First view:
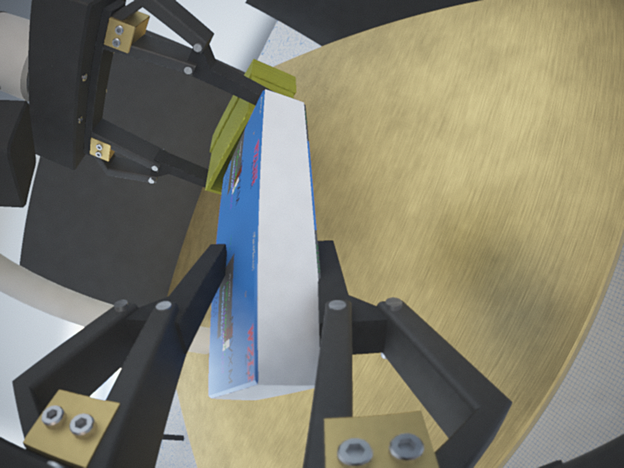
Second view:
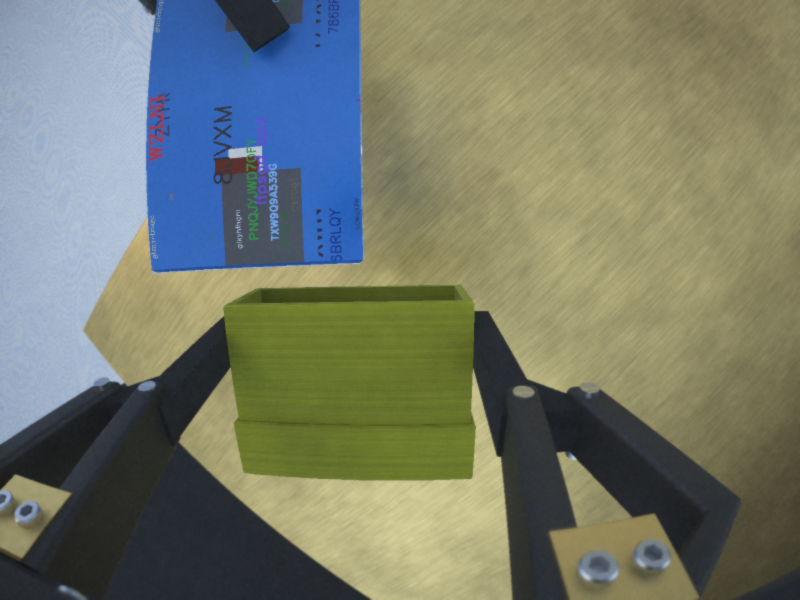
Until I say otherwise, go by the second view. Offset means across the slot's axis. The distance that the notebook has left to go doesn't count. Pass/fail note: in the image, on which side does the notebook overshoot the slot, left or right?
Left
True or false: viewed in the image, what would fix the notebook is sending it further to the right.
True
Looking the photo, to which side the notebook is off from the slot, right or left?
Left
